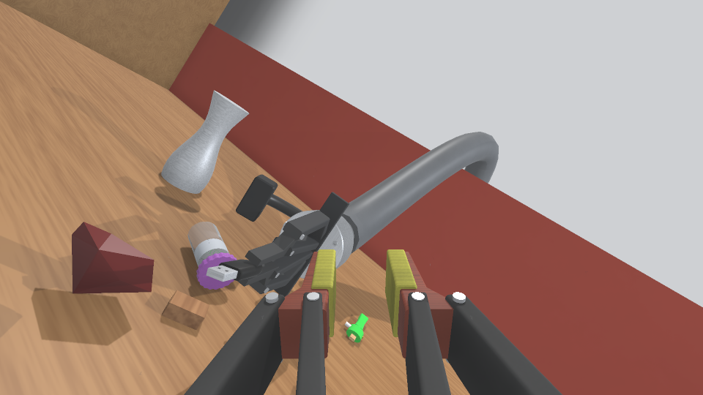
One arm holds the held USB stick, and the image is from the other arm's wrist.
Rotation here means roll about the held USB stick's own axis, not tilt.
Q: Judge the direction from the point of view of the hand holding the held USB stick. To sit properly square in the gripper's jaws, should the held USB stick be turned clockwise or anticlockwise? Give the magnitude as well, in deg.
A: Anticlockwise, 21°
